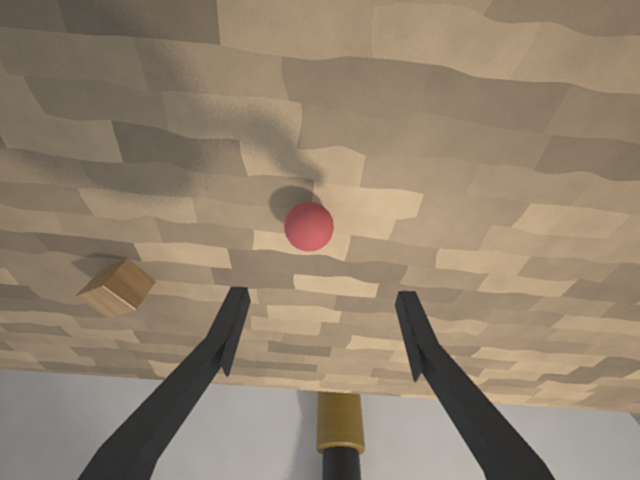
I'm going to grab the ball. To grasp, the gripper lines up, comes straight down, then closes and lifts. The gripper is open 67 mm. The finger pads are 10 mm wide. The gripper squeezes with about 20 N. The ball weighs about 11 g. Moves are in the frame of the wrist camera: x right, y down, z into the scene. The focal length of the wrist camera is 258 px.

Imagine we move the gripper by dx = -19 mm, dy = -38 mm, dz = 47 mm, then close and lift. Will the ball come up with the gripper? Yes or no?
Yes

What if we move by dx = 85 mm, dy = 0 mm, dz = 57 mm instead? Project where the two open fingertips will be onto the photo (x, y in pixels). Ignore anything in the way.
[396, 276] and [496, 278]

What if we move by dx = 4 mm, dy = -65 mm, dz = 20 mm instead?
[266, 165] and [391, 167]

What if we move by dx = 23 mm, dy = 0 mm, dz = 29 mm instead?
[303, 283] and [421, 286]

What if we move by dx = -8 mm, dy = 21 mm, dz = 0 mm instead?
[232, 339] and [379, 343]
